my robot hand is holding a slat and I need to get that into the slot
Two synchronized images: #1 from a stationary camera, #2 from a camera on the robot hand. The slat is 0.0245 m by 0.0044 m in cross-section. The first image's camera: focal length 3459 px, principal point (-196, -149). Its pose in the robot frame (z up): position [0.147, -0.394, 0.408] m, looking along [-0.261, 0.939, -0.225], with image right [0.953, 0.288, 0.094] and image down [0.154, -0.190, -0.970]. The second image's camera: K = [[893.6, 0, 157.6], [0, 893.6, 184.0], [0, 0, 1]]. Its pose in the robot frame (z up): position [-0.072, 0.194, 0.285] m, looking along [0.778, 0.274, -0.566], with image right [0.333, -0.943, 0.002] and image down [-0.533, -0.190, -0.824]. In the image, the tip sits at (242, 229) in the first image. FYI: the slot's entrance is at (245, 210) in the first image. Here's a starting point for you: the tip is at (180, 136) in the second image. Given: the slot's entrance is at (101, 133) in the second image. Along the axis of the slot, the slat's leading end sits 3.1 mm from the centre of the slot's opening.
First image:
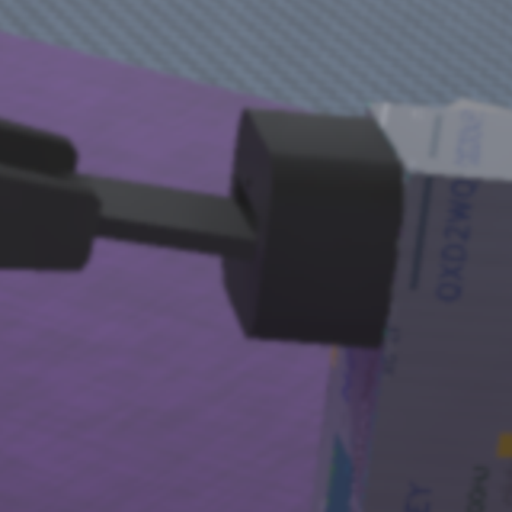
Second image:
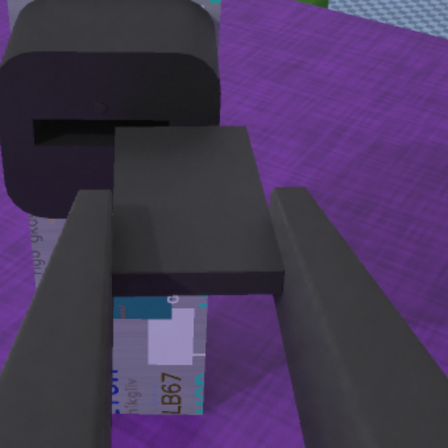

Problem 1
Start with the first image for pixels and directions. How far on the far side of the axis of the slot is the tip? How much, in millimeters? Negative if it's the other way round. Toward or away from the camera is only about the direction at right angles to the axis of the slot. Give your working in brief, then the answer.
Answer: The first image: tip at (242, 229), slot at (245, 210)
The second image: tip at (180, 136), slot at (101, 133)
Let g be the gap along the axis, d the offset away from the first image's camera, and s the offset downward in the first image
s ≈ 3.5 mm
In the first image it looks 0.3 mm out along the axis: 0.98 g + 0.18 d = 0.3
In the second image it looks 14.8 mm across the axis (right is positive): -0.89 d + 0.45 s = 14.8
Solving: g = 3.0 mm, d = -14.9 mm
=> -14.9
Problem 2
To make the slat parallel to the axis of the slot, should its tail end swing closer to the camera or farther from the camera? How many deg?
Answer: farther, 4 degrees
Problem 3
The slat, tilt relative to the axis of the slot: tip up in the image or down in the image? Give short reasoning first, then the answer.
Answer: Tip at (242, 229)
20 mm back along its center line: (141, 213)
If it were straight, that would be at (139, 220)
The difference has a component of 7.6 px up in the image
At about 5.29 px/mm, that's 7.6 / 5.29 = 1.4 mm
Its tail end leans asin(1.4 / 20) = 4° that way, so its tip points down in the image
=> down
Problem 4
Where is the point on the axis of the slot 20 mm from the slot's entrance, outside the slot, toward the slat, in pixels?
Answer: (144, 202)
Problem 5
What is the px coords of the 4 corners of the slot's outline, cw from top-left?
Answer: (237, 174), (258, 218), (254, 248), (233, 203)
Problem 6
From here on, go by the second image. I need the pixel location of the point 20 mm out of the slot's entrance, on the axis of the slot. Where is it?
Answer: (93, 192)
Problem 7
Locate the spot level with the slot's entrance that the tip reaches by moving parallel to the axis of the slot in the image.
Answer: (180, 127)
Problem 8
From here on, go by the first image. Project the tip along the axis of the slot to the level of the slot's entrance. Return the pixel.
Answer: (258, 230)
